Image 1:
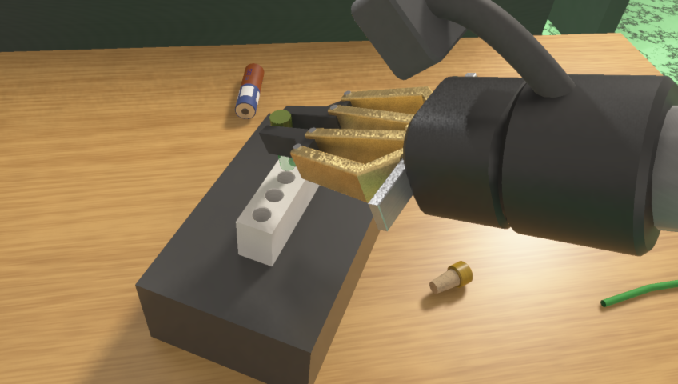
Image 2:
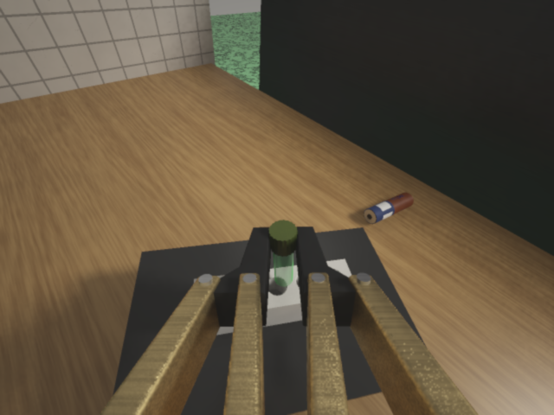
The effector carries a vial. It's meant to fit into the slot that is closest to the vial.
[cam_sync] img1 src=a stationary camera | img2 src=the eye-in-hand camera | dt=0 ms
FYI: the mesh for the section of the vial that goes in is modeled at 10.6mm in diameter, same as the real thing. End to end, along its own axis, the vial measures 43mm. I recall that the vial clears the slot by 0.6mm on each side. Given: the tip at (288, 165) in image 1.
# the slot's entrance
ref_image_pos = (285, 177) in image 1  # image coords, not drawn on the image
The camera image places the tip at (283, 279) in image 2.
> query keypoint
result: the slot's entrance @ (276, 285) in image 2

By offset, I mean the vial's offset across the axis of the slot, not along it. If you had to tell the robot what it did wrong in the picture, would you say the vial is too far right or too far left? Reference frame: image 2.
I'd say it's too far right.
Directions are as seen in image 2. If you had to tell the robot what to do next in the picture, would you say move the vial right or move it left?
I'd say move it left.
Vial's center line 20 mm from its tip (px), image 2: (283, 259)
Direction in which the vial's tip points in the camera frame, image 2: [0.03, 0.72, 0.69]
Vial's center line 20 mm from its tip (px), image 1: (284, 144)
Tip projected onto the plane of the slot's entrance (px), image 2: (282, 284)
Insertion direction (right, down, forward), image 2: [-0.07, 0.66, 0.75]
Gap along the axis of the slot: 7.5 mm
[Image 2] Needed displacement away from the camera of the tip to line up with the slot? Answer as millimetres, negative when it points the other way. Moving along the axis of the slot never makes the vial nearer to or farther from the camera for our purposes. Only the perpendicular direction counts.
-1.4
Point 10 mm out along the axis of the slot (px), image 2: (278, 278)
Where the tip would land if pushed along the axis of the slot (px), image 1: (288, 173)
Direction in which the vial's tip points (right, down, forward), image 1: [0.05, 0.66, 0.75]
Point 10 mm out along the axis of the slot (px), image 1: (286, 166)
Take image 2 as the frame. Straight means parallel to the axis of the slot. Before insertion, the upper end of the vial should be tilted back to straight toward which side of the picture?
Right
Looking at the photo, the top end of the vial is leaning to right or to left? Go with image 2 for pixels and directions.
left
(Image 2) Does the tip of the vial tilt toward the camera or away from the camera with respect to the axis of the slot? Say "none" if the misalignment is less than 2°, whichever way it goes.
Toward
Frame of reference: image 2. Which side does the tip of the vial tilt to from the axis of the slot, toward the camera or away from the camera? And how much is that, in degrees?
3° toward
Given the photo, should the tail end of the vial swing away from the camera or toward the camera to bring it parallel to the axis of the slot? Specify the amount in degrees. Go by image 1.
2° away
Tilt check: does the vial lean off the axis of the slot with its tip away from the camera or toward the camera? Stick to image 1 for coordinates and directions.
Away
